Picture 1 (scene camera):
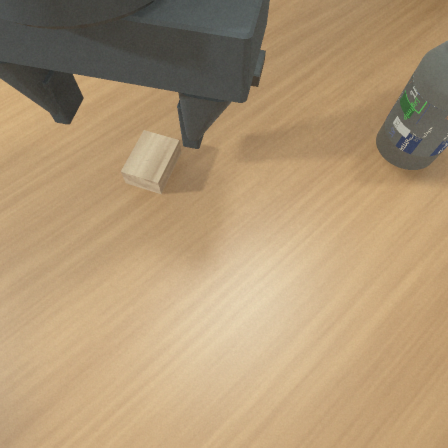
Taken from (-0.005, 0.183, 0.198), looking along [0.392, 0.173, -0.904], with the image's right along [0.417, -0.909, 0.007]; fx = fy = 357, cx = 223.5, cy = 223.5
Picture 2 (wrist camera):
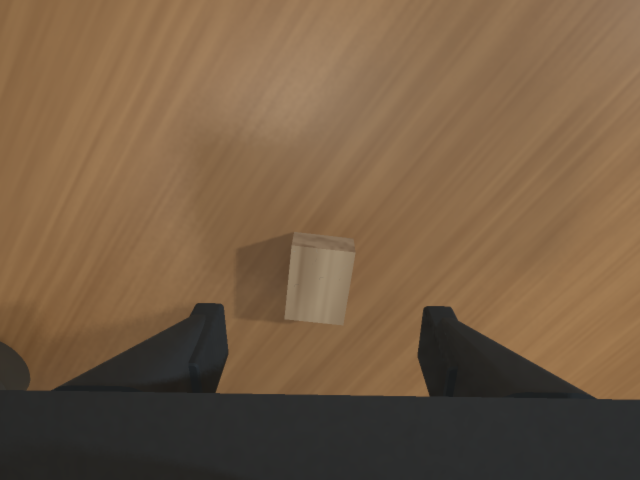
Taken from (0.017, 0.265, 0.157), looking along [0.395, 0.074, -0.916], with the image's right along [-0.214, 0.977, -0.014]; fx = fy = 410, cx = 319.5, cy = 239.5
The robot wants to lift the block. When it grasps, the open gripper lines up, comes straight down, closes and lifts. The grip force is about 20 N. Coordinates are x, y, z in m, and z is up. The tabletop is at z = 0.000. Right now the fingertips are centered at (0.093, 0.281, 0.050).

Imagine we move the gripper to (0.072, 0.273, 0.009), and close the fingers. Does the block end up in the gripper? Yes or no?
No

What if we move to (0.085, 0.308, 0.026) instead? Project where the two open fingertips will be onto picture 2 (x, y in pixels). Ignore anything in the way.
(317, 284) and (484, 286)

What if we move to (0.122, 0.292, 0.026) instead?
(257, 357) and (410, 359)

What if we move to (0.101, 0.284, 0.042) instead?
(236, 335) and (415, 338)

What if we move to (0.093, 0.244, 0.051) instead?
(106, 309) and (304, 312)
